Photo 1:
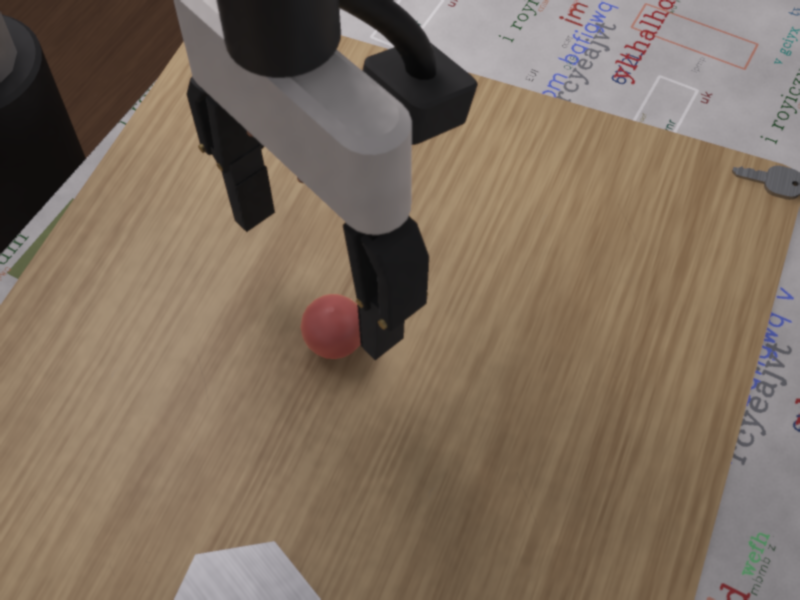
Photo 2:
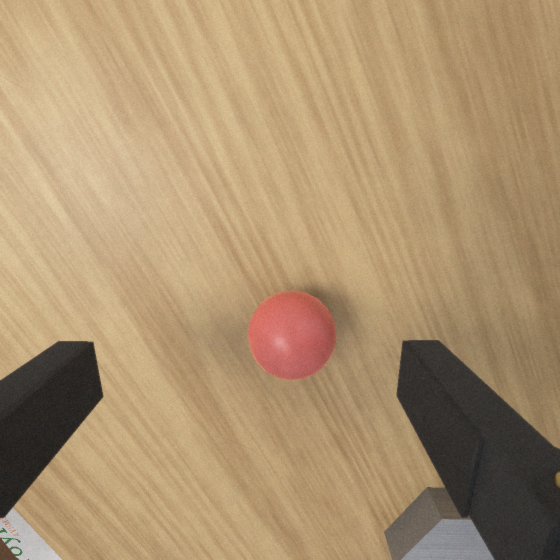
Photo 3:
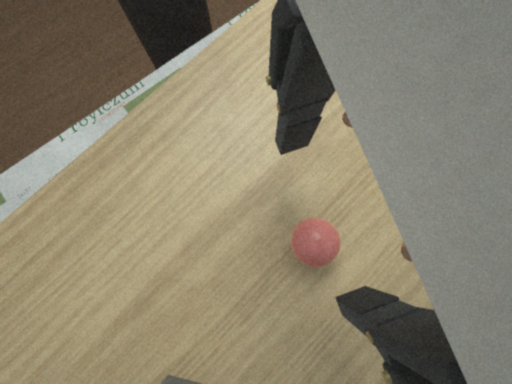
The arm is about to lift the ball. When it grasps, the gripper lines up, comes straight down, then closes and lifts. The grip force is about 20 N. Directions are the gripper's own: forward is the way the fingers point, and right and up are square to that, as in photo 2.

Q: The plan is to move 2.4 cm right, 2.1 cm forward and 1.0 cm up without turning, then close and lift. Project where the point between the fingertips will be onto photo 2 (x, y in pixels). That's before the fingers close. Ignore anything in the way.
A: (319, 312)

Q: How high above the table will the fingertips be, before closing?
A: 2.5 cm

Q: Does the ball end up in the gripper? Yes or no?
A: No
